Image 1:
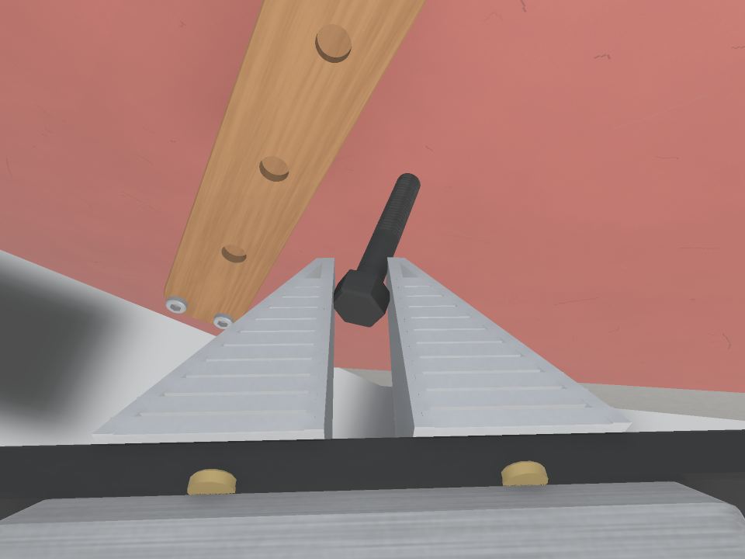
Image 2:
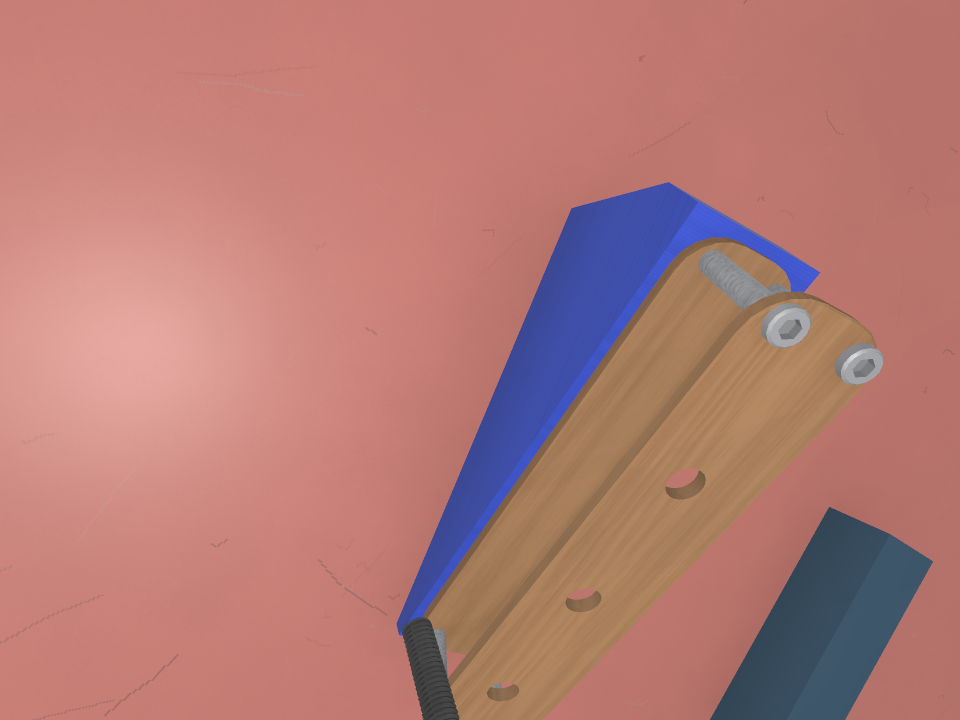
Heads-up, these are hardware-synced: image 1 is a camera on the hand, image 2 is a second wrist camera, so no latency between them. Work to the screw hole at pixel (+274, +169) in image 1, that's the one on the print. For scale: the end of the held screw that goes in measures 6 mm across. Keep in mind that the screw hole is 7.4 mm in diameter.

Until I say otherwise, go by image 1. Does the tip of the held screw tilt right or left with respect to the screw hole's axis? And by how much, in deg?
Right, 14°
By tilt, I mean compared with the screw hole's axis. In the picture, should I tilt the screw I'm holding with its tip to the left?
Yes
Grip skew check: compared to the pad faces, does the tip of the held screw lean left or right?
Right
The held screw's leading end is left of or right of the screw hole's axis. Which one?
Right
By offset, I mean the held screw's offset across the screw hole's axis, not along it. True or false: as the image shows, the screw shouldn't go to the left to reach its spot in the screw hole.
False
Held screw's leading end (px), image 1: [408, 183]
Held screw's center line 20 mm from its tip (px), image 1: [387, 233]
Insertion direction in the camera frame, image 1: [0.05, -0.72, 0.69]
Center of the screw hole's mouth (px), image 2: [583, 600]
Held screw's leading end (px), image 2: [416, 627]
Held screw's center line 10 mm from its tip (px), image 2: [429, 674]
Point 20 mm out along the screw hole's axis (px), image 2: [610, 698]
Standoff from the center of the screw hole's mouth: 3.1 mm
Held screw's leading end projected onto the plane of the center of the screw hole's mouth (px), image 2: [416, 613]
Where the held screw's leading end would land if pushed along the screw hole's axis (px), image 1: [408, 175]
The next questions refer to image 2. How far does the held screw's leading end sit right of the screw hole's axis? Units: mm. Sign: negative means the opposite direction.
-33.7
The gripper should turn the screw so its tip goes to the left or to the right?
So the tip goes to the right.
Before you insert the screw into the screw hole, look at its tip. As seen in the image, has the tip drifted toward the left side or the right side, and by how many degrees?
The left side, 14 degrees
